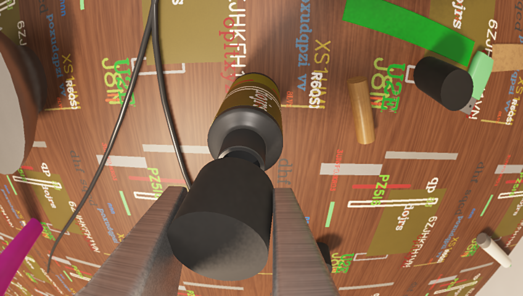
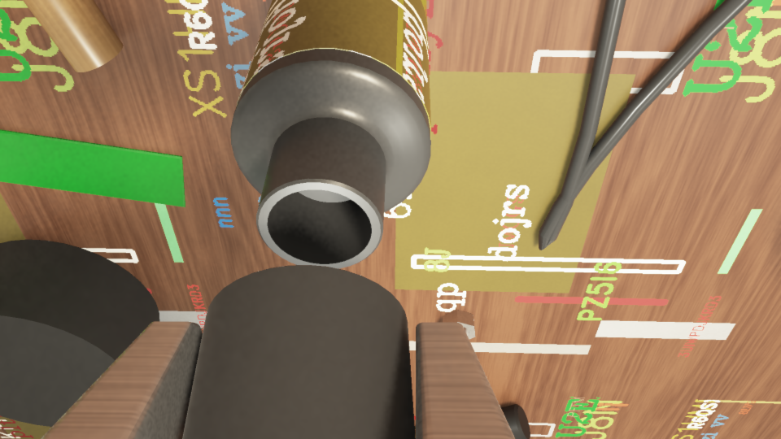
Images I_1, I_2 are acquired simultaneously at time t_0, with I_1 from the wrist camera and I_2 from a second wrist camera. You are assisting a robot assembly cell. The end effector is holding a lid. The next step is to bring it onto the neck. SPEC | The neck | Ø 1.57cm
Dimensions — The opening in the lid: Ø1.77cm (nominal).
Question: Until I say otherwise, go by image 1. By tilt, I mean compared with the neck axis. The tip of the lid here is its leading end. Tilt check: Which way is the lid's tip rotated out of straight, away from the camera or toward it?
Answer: The tip is rotated 2° away from the camera.
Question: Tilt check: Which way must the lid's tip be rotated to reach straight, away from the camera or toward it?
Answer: The tip must be rotated 2° toward the camera.
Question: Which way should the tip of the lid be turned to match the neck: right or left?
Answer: Left
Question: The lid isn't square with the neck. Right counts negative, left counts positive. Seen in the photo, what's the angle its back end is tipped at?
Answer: 4°
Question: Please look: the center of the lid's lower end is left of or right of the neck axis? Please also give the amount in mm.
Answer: left, 0.3 mm
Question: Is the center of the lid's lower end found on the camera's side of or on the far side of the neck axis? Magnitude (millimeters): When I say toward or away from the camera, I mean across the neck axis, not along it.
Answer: camera's side, 1.4 mm
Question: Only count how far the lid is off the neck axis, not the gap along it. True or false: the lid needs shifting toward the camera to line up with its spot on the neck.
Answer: False
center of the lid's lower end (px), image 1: [234, 192]
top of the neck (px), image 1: [240, 168]
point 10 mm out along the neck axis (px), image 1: [236, 187]
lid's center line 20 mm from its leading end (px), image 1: [217, 246]
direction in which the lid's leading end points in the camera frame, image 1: [0.10, -0.45, 0.89]
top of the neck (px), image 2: [319, 228]
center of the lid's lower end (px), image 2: [308, 326]
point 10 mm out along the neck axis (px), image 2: [310, 291]
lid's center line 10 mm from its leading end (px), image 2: [303, 411]
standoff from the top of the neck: 13.9 mm
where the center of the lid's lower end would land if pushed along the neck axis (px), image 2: [320, 236]
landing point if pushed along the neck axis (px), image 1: [239, 164]
